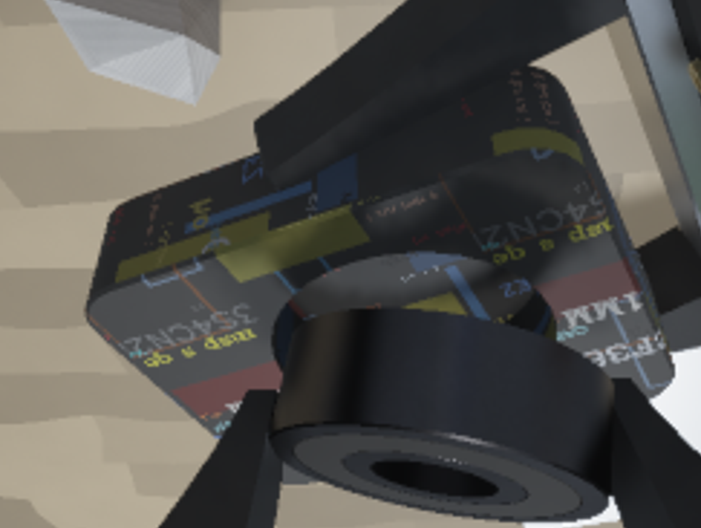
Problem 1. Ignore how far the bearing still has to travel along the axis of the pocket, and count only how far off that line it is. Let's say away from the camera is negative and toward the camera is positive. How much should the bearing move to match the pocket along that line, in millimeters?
-10.5 mm

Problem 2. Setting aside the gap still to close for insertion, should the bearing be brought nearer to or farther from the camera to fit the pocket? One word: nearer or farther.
farther

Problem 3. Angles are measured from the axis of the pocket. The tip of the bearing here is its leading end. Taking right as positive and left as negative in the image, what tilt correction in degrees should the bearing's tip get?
-12°

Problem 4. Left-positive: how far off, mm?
-4.1 mm

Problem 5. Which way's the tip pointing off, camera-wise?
Toward the camera.
